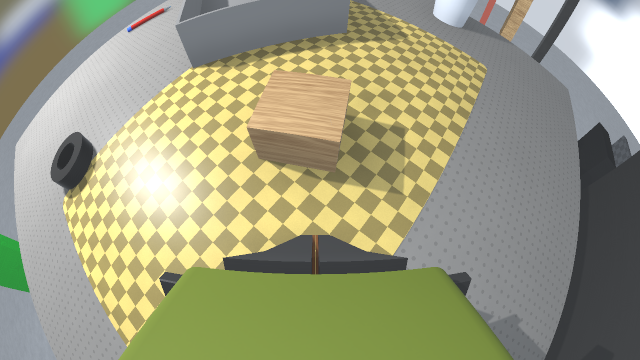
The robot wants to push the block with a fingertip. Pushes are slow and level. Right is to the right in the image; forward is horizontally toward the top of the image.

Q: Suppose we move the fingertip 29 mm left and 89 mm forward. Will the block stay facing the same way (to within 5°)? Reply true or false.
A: false

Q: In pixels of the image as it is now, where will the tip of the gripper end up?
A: (275, 116)

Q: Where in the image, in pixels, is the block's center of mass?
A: (303, 119)

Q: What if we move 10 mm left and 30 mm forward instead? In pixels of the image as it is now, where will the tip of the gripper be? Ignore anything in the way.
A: (298, 196)

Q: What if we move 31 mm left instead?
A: (258, 245)
